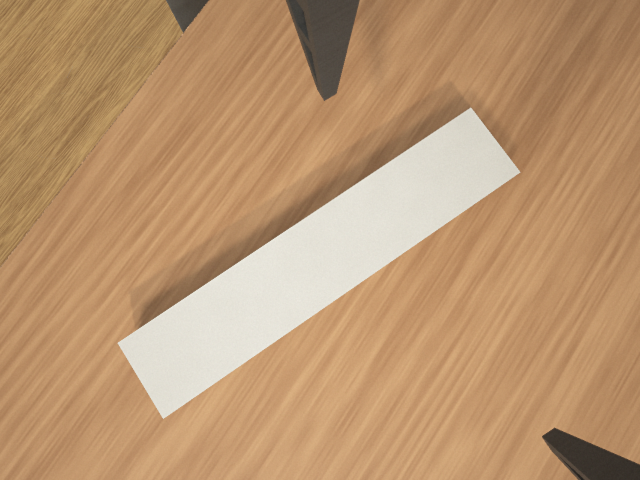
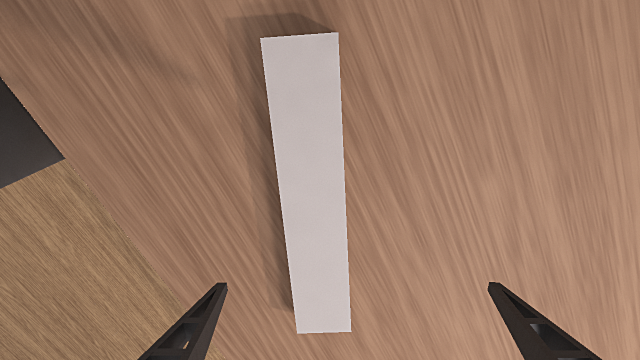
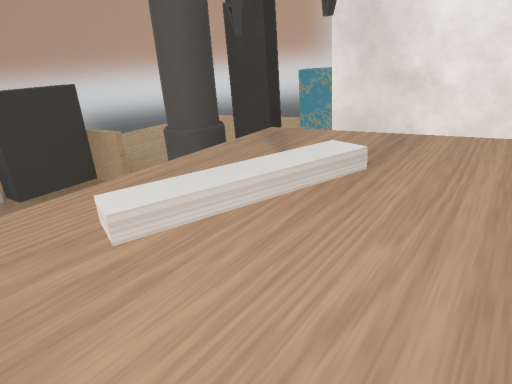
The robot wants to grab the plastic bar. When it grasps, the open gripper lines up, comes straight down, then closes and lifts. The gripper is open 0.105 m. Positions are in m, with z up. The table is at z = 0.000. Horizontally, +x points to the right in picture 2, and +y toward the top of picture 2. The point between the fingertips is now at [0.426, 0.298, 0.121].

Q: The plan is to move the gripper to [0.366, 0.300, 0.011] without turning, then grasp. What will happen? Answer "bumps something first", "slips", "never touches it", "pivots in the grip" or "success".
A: bumps something first
